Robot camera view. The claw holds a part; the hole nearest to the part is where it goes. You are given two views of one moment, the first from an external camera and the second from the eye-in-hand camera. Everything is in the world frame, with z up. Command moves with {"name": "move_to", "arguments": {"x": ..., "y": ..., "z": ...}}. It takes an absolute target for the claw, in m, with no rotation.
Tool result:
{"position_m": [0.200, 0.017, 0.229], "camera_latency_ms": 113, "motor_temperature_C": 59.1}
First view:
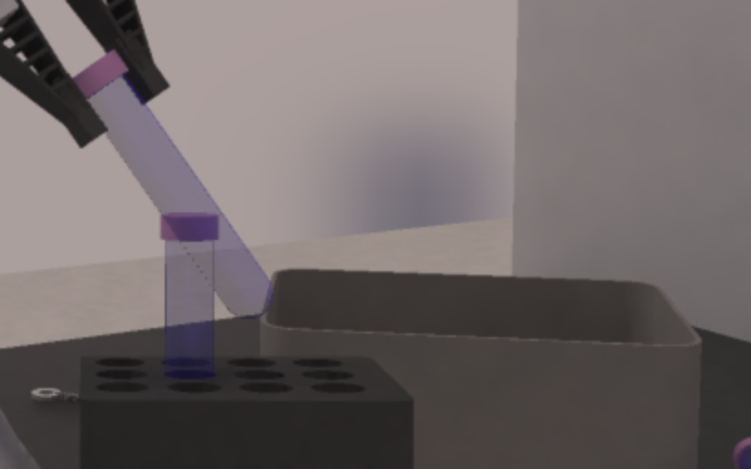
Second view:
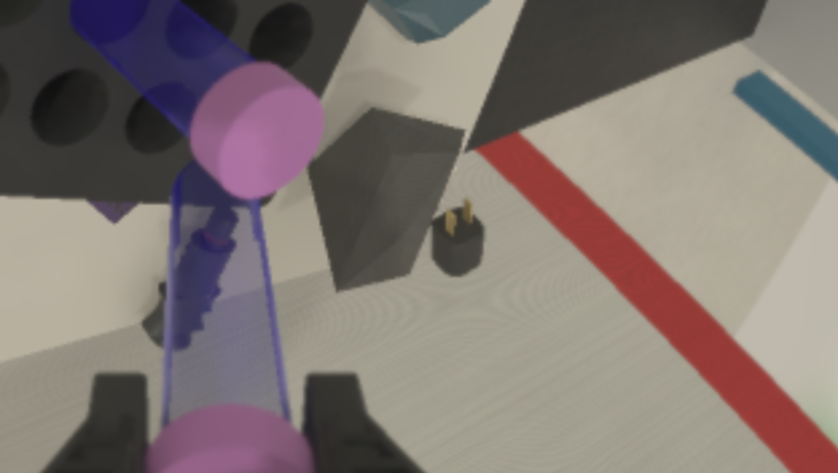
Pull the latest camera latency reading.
113 ms
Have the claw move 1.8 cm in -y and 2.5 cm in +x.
{"name": "move_to", "arguments": {"x": 0.225, "y": -0.001, "z": 0.229}}
